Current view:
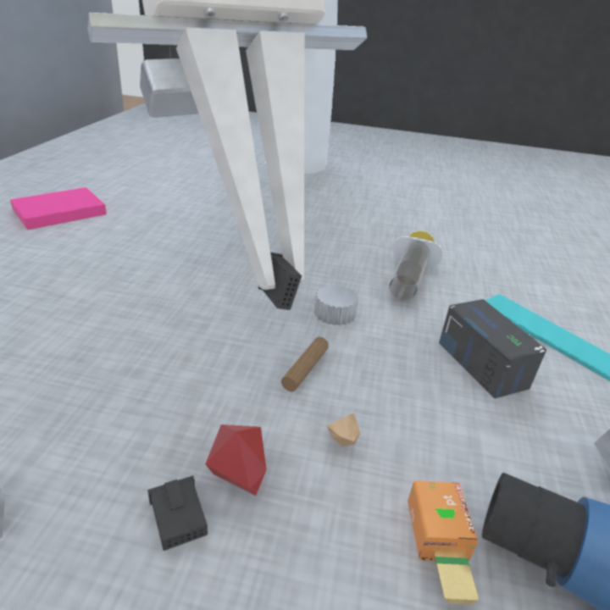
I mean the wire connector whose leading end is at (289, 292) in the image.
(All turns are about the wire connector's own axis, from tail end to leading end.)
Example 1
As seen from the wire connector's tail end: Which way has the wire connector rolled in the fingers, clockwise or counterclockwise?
Counterclockwise
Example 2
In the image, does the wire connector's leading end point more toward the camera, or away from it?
Toward
